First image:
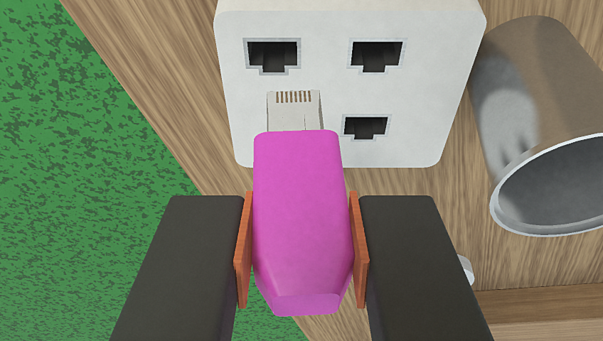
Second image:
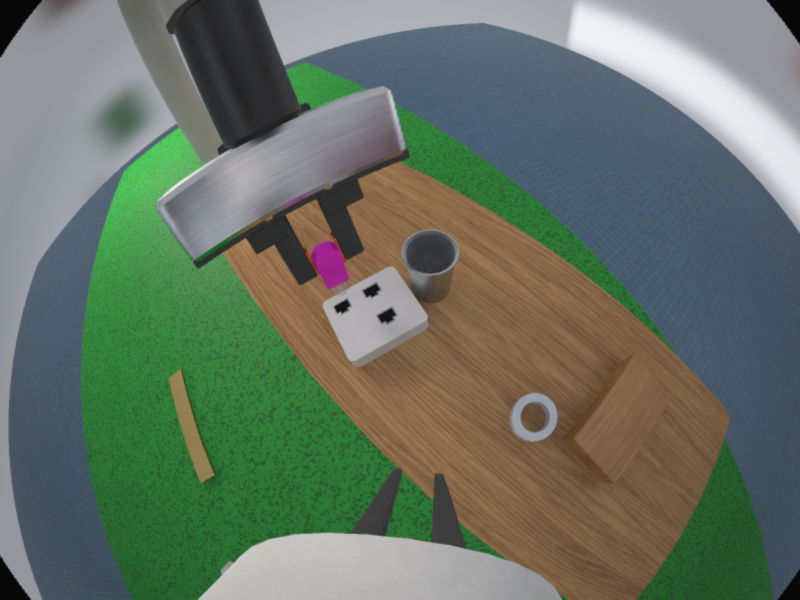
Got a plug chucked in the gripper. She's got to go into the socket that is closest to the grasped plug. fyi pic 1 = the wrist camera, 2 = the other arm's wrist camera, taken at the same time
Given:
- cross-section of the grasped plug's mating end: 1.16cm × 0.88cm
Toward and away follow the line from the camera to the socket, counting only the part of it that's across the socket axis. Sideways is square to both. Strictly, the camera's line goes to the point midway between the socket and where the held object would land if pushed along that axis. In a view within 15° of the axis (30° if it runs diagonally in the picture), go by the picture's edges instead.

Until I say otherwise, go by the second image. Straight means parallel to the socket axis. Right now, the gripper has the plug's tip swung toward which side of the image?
Left
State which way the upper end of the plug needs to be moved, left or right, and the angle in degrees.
Left, 3 degrees
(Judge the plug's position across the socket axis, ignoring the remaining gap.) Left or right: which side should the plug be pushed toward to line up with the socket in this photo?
left
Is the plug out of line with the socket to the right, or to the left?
right
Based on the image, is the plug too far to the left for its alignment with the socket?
No
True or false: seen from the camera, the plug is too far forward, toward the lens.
False
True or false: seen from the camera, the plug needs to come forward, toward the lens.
True
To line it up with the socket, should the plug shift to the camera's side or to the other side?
the camera's side
